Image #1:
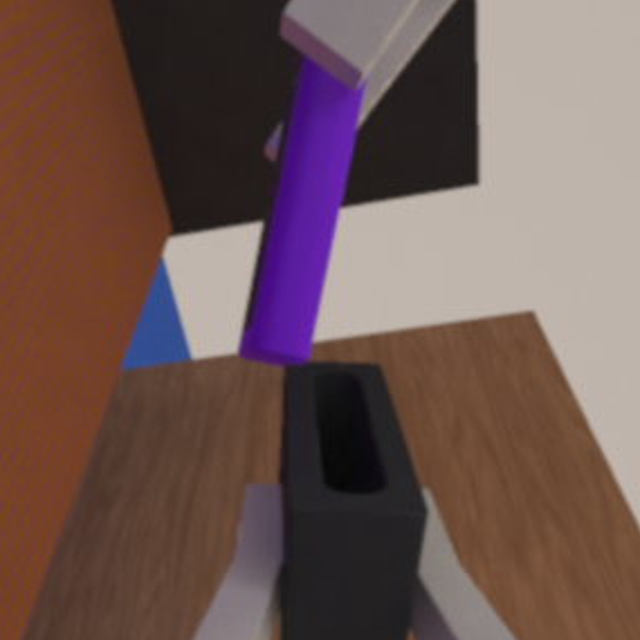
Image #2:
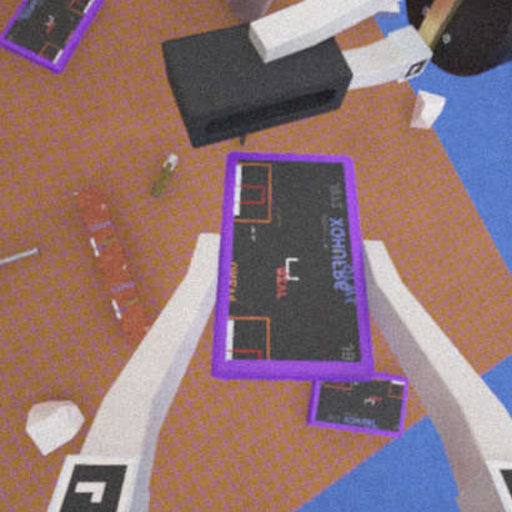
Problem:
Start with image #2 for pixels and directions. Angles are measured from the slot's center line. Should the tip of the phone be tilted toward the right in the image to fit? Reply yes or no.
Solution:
no
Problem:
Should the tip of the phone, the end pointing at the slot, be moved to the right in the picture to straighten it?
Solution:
No
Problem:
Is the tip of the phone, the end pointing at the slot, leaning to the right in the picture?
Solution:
Yes
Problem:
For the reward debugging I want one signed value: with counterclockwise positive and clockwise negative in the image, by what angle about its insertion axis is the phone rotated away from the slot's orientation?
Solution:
2°
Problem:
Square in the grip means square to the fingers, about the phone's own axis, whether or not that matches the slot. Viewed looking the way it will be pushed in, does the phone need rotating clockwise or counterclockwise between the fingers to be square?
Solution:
clockwise
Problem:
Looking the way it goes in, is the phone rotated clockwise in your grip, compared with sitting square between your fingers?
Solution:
No
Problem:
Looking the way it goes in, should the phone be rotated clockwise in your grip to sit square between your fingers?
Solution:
Yes
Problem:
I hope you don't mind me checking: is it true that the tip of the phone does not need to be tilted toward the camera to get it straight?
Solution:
No
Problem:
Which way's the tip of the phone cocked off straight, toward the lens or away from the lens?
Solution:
Away
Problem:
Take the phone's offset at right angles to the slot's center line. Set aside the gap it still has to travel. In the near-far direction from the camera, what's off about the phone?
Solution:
It's too far from the camera.
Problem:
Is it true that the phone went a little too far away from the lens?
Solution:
Yes
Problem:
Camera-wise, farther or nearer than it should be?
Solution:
Farther
